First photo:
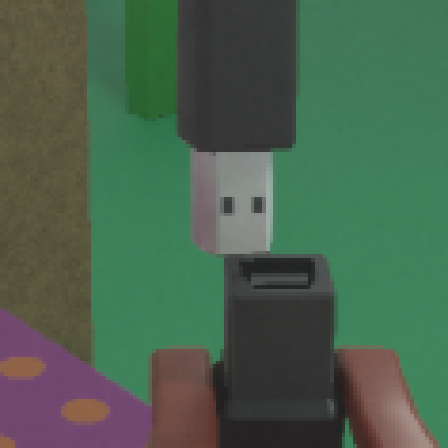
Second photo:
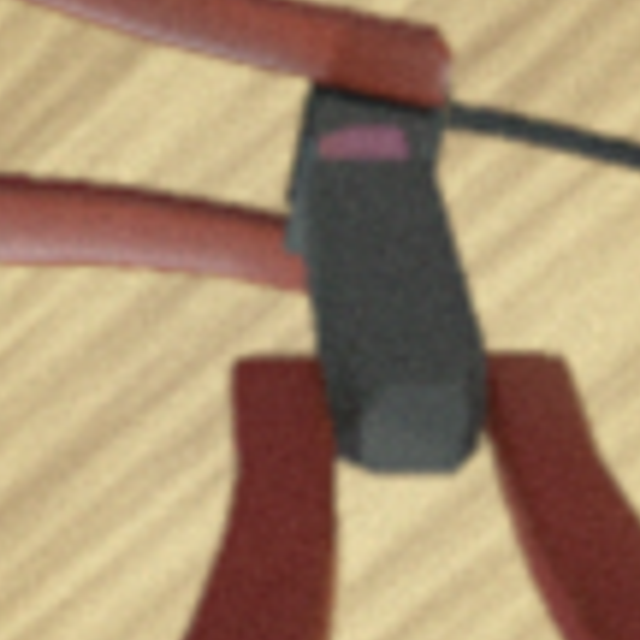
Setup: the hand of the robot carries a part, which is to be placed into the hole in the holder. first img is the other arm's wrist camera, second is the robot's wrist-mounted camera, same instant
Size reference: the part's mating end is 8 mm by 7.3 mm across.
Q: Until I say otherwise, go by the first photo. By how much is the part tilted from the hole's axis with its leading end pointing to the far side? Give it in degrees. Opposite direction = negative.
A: -9.9
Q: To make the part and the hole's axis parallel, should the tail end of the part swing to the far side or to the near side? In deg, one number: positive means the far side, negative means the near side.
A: -9.9
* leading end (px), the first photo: (234, 248)
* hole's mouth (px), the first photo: (279, 273)
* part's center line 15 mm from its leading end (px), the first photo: (235, 116)
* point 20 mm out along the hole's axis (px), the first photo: (283, 105)
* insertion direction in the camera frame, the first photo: [0.02, 0.94, 0.35]
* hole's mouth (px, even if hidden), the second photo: (350, 208)
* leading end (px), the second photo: (359, 167)
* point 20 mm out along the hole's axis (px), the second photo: (327, 285)
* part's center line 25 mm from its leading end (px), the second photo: (381, 275)
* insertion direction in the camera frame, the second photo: [0.21, -0.30, 0.93]
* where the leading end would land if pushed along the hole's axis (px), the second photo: (362, 157)
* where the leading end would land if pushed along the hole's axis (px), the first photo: (233, 273)
